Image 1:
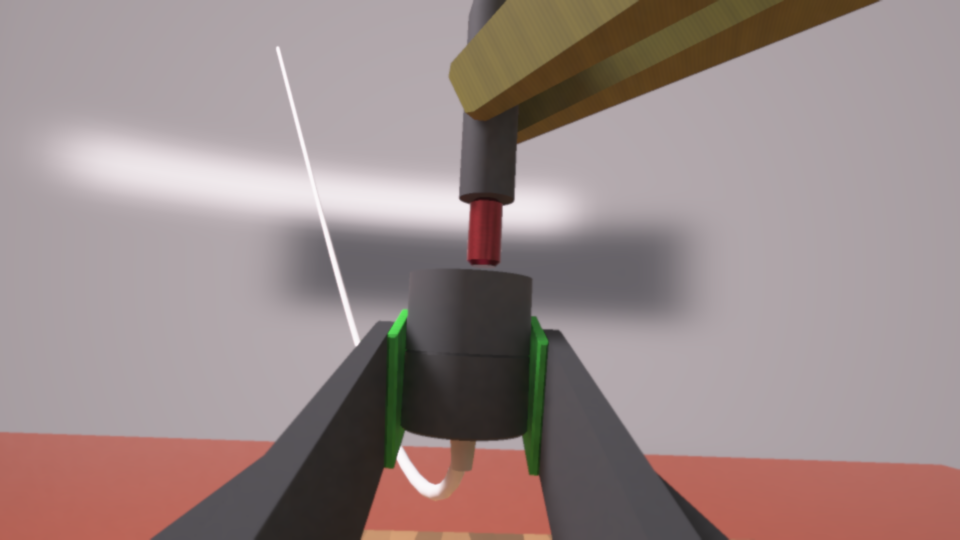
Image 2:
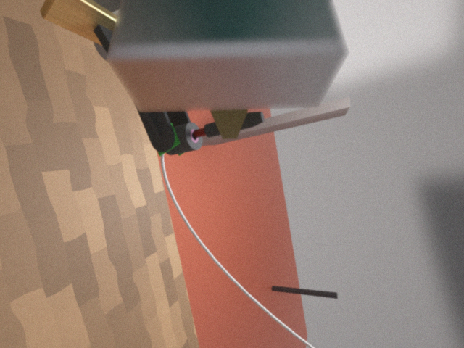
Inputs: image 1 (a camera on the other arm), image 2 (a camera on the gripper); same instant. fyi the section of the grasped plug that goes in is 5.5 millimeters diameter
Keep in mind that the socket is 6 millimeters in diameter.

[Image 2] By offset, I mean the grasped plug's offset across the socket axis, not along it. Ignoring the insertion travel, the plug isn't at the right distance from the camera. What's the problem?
It's too close to the camera.

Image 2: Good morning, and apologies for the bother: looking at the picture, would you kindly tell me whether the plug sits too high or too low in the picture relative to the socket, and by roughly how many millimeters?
Too high, by 1 mm

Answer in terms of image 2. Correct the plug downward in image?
Yes

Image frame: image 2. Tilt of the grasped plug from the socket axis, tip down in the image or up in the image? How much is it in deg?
0°

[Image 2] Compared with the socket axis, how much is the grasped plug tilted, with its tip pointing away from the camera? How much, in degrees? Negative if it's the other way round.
0

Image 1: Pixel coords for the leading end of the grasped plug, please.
(483, 266)

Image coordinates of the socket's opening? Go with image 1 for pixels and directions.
(471, 276)

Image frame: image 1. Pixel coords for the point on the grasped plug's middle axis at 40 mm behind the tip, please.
(494, 34)

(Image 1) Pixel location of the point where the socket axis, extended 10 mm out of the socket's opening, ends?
(474, 216)

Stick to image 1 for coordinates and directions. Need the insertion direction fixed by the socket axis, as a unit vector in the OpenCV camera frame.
[-0.05, 0.99, -0.13]

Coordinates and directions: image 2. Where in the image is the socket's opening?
(194, 136)

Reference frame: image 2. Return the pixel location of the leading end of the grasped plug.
(194, 134)

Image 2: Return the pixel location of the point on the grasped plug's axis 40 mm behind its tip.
(247, 120)

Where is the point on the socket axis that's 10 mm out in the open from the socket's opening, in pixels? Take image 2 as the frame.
(206, 133)

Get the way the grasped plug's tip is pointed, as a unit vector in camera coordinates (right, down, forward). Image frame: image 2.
[-0.89, 0.11, 0.45]

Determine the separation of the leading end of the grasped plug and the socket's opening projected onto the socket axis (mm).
2 mm

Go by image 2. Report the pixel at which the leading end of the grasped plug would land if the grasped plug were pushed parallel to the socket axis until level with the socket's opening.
(192, 134)

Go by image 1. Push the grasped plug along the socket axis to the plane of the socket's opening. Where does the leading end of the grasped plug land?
(482, 276)
